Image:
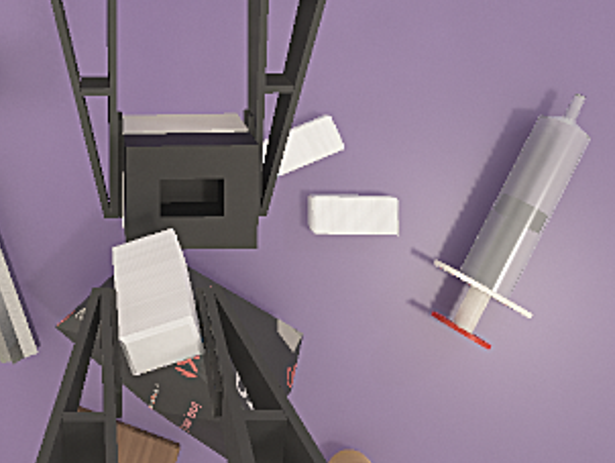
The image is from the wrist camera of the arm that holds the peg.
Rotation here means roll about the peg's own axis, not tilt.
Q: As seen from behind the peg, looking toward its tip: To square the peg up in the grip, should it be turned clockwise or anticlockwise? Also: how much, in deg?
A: Clockwise, 19 deg
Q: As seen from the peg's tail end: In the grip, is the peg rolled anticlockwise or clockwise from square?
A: Anticlockwise
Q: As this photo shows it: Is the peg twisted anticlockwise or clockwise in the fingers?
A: Anticlockwise
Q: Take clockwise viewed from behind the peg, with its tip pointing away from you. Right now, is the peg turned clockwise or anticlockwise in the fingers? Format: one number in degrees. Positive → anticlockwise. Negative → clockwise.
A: 19
